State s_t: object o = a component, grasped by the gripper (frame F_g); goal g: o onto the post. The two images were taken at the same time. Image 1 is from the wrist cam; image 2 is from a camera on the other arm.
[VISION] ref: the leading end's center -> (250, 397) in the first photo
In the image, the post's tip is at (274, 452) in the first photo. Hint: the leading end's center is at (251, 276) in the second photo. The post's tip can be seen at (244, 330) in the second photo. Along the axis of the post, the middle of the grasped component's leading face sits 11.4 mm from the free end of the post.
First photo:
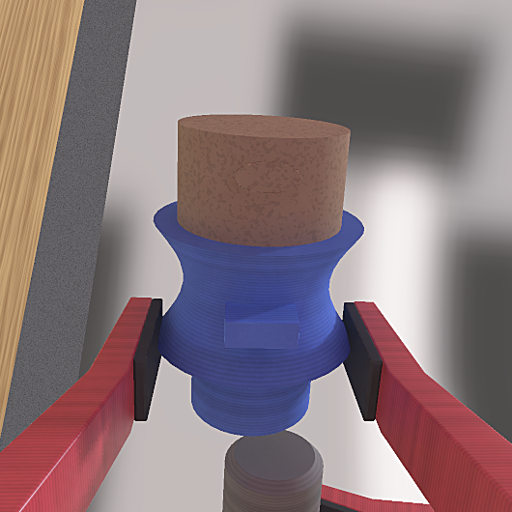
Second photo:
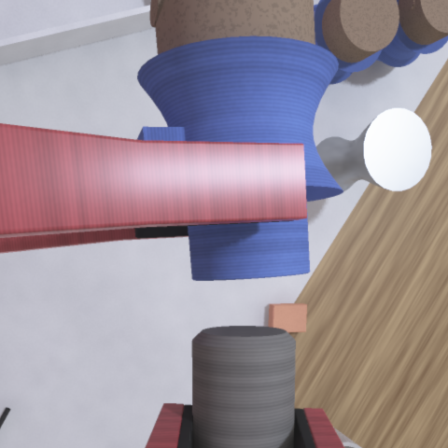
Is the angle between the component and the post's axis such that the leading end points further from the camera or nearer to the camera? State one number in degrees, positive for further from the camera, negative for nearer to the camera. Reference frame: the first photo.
4
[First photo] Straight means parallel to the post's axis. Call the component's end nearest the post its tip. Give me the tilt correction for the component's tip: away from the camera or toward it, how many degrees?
Toward the camera, 4°
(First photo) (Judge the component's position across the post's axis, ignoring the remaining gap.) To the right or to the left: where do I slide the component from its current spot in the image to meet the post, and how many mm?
To the right, 6 mm
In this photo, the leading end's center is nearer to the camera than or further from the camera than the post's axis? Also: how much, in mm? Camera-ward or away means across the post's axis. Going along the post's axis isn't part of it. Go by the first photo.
3 mm further
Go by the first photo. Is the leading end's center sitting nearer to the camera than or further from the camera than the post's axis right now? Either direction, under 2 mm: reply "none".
further
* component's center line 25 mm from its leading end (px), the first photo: (255, 295)
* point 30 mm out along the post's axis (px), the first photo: (283, 327)
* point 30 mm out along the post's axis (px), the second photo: (244, 185)
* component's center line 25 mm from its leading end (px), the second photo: (243, 159)
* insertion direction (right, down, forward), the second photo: [-0.01, 0.99, 0.13]
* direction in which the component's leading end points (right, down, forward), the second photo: [0.06, 0.99, 0.14]
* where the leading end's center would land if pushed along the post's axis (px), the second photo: (250, 326)
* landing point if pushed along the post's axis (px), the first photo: (247, 442)
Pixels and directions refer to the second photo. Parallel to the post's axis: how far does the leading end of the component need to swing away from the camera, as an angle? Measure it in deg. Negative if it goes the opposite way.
-1
